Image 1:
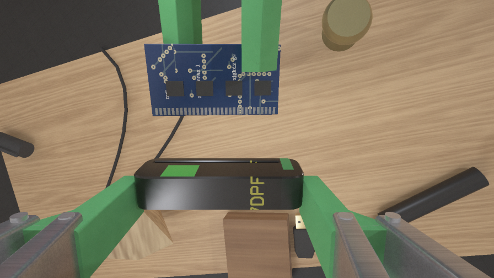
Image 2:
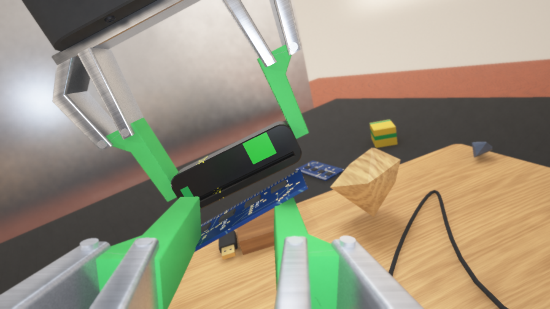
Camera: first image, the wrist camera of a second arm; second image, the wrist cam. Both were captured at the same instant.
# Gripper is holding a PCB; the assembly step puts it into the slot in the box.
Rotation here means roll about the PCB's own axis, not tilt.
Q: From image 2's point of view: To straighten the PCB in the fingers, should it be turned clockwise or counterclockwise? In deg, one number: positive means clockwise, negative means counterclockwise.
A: 30.3
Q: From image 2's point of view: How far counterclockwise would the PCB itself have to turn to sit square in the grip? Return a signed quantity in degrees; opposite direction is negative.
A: -30.3
